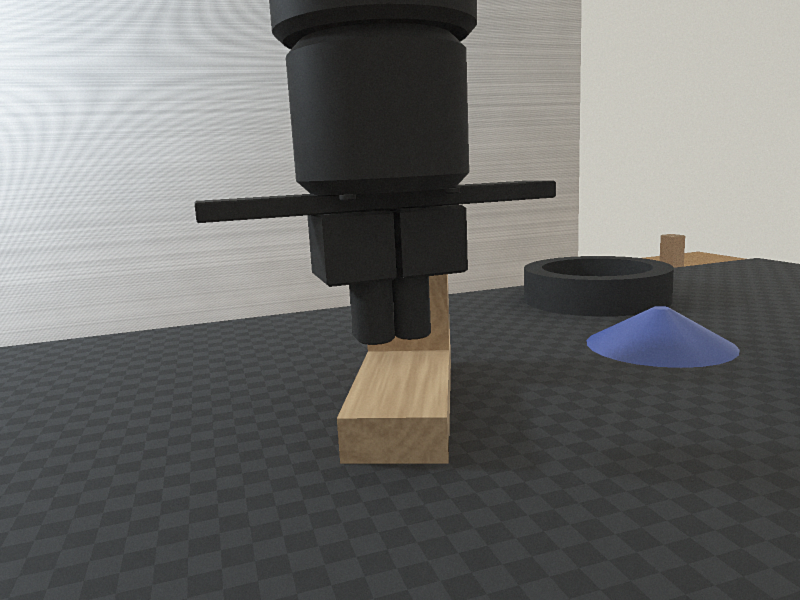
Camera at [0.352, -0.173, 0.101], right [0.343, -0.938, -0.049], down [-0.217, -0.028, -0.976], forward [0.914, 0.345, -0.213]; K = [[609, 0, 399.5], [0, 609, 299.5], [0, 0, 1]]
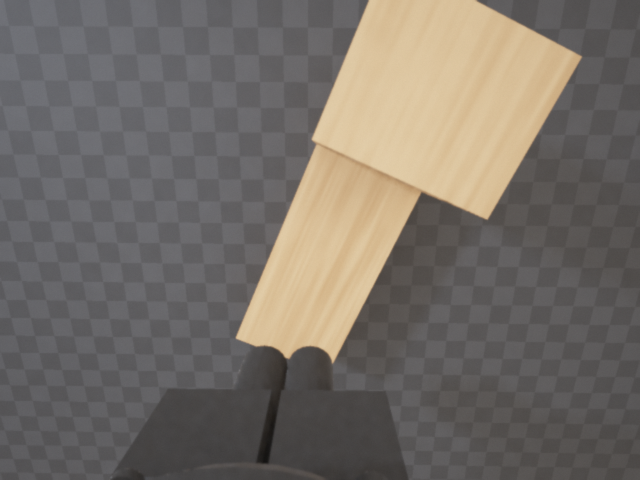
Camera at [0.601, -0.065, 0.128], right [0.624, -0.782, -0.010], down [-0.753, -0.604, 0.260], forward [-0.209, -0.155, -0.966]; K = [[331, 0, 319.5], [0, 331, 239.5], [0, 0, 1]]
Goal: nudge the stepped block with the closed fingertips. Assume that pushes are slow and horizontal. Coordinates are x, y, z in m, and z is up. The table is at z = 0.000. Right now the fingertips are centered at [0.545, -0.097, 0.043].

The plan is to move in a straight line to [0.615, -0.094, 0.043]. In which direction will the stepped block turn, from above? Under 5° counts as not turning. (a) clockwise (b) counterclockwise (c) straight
b

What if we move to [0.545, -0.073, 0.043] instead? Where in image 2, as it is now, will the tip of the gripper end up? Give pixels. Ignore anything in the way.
[224, 329]
